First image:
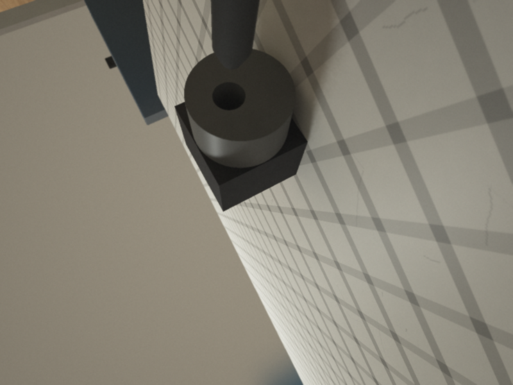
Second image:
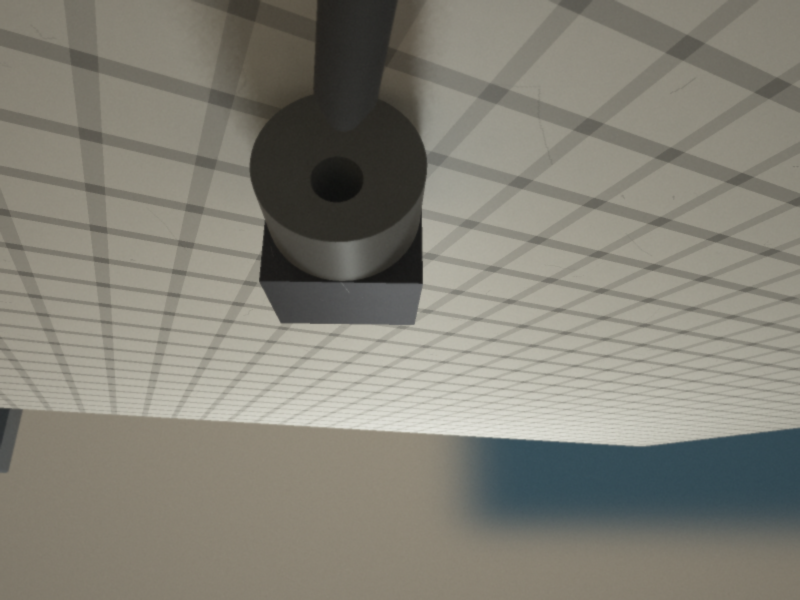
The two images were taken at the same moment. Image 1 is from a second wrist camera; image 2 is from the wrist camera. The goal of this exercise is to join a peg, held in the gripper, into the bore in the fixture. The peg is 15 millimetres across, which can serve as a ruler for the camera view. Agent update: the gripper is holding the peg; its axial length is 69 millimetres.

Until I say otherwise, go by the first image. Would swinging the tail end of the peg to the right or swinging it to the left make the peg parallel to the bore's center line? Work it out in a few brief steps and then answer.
Leading end at (231, 59)
20 mm back along its center line: (233, 24)
If it were straight, that would be at (229, 18)
The difference has a component of 3.4 px to the right
At about 2.96 px/mm, that's 3.4 / 2.96 = 1.1 mm
Its tail end leans asin(1.1 / 20) = 3° that way, so its leading end points to the left
So: left

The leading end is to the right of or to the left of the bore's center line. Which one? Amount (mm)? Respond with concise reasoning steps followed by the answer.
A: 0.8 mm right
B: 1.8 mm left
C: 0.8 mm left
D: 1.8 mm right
Leading end at (231, 59), bore at (228, 95)
Gap along the axis ≈ 27.2 mm
Pushed straight in, it lands at (233, 100)
Its miss has a component of 3.9 px to the right
Scale that way ≈ 2.16 px/mm
Offset = 3.9 / 2.16 = 1.8 mm
So: D

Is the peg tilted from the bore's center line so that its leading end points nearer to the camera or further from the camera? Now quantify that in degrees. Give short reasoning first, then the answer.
If it were straight, the peg would be seen about 41° from end-on
It's seen about 34° from end-on
Its tail end leans 41 - 34 = 7° nearer to the camera, so its leading end points further from the camera
So: further, 7 degrees

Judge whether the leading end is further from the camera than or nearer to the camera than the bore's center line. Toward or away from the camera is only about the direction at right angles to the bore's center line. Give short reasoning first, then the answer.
The first image: leading end at (231, 59), bore at (228, 95)
The second image: leading end at (342, 117), bore at (337, 179)
Let g be the gap along the axis, d the offset away from the first image's camera, and s the offset to the right in the first image
s ≈ 1.8 mm
In the first image it looks 13.6 mm out along the axis: 0.58 g + 0.81 d - 0.01 s = 13.6
In the second image it looks 3.2 mm across the axis (right is positive): -0.83 d + 0.56 s = 3.2
Solving: g = 27.2 mm, d = -2.6 mm
So: nearer
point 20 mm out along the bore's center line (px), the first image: (227, 66)
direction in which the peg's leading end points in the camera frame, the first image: [-0.10, 0.23, 0.97]
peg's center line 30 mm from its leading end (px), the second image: (354, 19)
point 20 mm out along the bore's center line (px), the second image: (331, 136)
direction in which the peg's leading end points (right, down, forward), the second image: [-0.17, 0.34, 0.92]
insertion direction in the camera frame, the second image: [-0.04, 0.35, 0.94]
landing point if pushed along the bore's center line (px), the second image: (347, 178)

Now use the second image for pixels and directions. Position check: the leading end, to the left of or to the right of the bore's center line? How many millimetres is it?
right, 3.2 mm
